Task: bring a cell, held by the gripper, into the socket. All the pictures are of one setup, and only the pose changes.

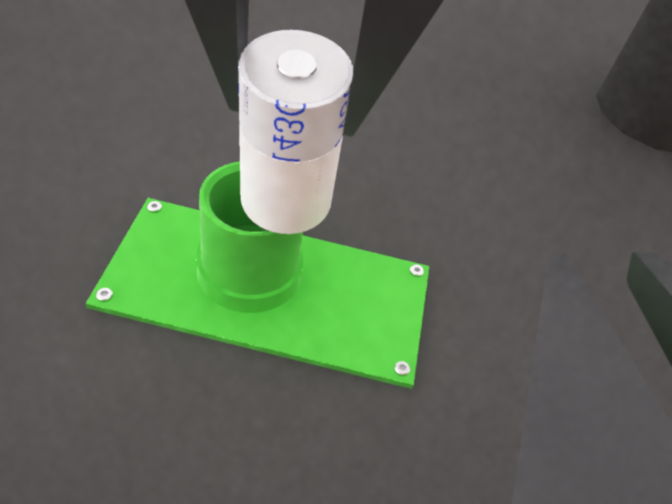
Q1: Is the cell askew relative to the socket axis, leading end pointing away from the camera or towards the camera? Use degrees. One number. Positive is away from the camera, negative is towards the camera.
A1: 8
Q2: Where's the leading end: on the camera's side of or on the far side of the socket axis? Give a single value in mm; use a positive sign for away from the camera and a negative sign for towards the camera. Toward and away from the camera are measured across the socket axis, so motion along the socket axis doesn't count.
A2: -6.8
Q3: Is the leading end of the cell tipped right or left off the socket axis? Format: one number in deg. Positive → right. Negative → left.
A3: 1
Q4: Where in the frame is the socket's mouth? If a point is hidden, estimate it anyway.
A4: (254, 195)

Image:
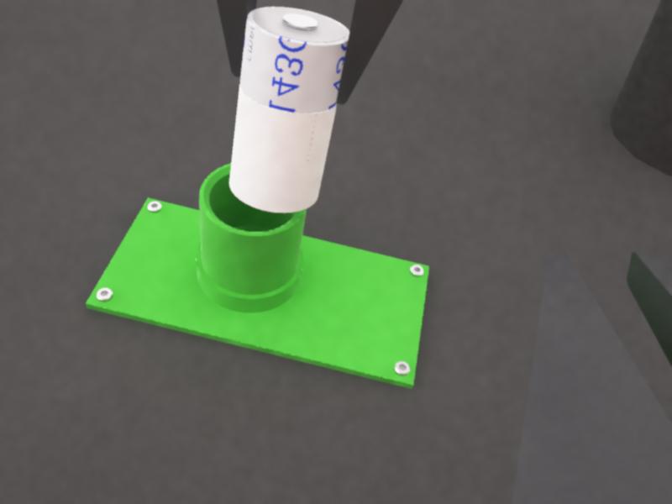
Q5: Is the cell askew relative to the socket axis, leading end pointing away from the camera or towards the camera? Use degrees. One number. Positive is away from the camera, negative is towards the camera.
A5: -12
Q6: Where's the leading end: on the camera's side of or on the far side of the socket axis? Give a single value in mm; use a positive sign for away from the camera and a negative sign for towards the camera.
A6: -2.2
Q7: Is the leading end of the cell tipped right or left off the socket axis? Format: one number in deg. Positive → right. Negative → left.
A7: -3
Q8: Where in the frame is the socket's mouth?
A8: (254, 195)

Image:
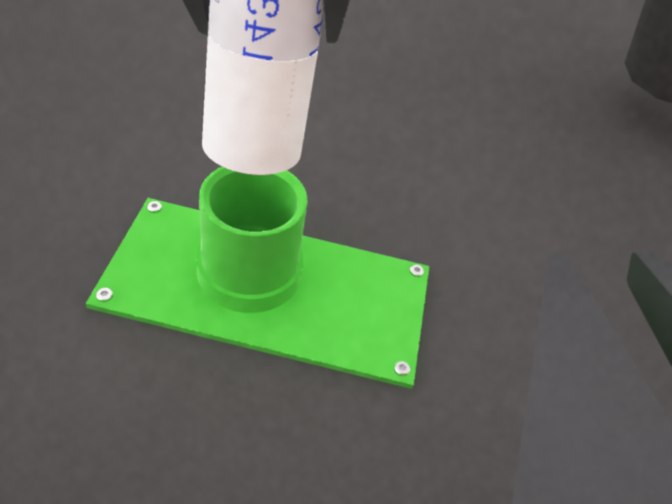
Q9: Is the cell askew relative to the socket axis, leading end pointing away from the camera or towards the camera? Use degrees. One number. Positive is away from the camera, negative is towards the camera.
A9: -9
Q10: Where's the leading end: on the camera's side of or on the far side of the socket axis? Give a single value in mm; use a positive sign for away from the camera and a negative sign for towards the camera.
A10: -7.3
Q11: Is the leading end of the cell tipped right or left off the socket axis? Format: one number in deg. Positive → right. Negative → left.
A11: -3
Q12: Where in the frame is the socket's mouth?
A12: (254, 195)

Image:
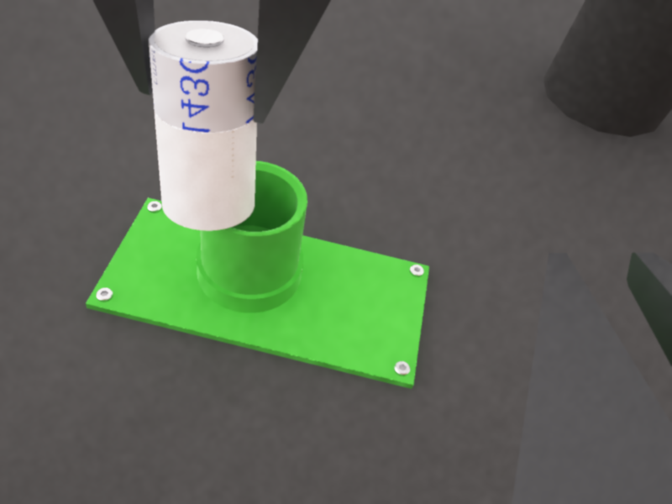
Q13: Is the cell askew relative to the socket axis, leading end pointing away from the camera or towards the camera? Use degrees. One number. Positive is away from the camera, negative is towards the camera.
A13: -9
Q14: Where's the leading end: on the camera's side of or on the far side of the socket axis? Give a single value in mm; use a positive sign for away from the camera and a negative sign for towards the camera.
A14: -7.6
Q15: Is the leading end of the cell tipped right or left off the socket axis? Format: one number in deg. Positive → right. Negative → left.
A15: 1
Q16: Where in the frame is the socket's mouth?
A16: (254, 195)
